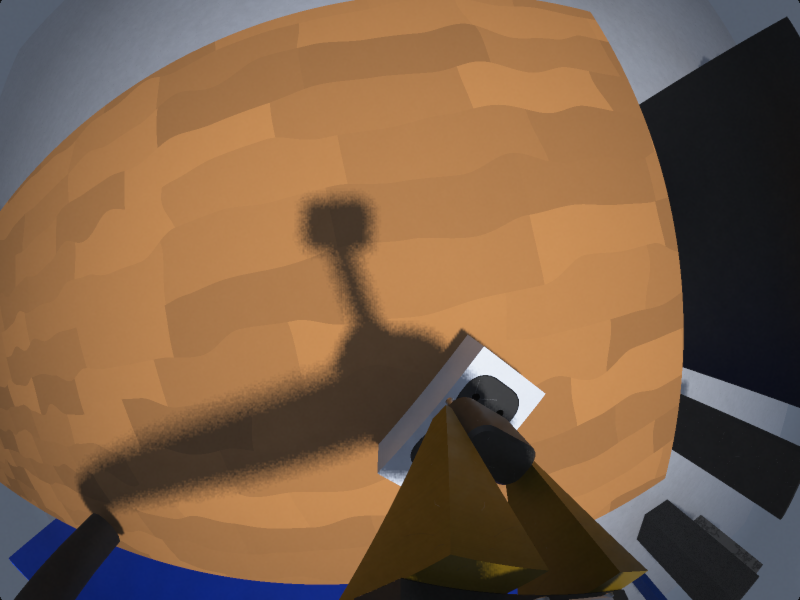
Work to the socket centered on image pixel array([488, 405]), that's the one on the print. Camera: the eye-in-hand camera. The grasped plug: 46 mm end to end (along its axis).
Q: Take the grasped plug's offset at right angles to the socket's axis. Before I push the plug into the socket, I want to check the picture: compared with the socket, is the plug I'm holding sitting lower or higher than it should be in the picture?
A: higher
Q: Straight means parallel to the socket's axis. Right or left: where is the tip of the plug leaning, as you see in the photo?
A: left
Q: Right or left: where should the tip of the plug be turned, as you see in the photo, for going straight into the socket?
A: right
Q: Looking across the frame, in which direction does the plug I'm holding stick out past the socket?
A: To the left.
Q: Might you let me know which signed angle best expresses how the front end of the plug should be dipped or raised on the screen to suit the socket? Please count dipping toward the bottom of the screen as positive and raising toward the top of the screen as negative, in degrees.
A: +2°
